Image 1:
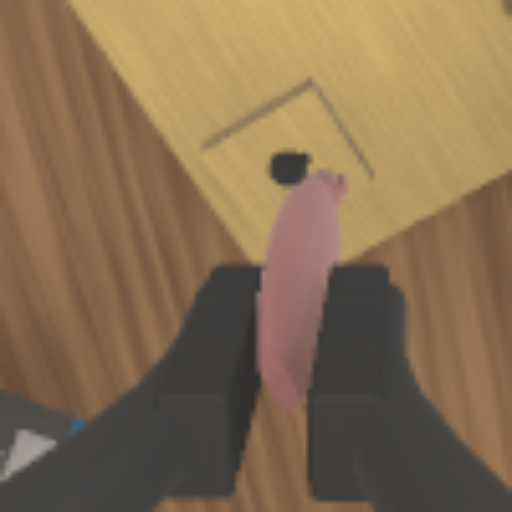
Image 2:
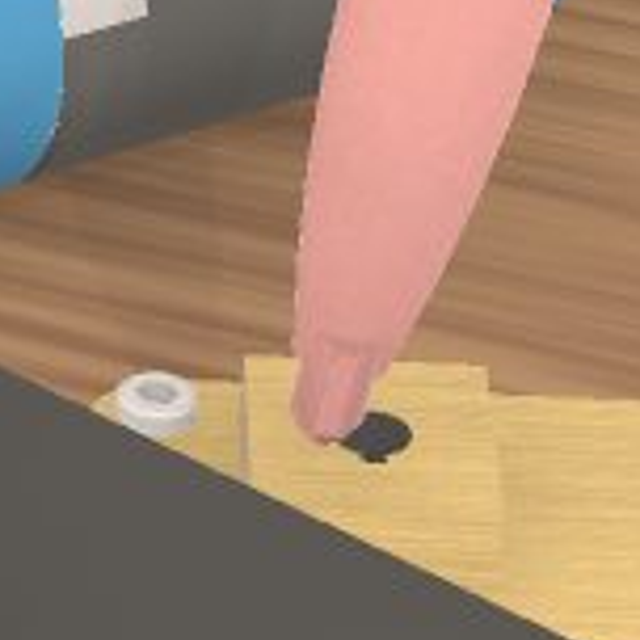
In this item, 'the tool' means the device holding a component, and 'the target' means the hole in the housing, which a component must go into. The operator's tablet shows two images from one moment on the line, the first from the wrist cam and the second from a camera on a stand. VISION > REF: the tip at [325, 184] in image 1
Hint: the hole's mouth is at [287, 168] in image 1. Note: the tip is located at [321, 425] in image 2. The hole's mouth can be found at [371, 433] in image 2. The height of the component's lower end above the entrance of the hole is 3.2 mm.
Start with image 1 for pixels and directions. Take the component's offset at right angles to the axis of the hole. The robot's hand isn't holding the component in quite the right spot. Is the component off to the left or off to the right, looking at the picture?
It's off to the right.
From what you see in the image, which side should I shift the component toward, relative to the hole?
The left
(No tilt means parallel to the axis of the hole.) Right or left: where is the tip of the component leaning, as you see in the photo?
right
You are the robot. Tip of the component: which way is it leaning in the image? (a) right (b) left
a
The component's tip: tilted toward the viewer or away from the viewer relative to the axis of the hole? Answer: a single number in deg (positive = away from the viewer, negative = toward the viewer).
8
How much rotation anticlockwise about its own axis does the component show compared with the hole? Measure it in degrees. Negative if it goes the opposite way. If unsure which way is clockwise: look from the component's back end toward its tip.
-4
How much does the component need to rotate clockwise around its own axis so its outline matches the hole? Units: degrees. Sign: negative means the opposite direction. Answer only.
-4
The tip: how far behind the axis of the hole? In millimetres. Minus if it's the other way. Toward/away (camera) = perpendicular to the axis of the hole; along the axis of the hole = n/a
1.3
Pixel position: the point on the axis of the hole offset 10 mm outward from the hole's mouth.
[286, 194]
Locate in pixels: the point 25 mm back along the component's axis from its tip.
[313, 233]
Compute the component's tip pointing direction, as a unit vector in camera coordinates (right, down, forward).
[0.00, -0.35, 0.94]
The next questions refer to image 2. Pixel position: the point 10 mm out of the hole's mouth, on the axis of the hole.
[384, 317]
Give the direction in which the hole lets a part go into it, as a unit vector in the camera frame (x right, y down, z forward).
[0.00, 0.82, 0.57]
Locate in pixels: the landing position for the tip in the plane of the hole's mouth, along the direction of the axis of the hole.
[317, 461]
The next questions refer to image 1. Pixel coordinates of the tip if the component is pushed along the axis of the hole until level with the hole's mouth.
[325, 176]
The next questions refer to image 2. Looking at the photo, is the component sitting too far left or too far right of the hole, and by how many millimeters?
Too far left, 3.6 mm
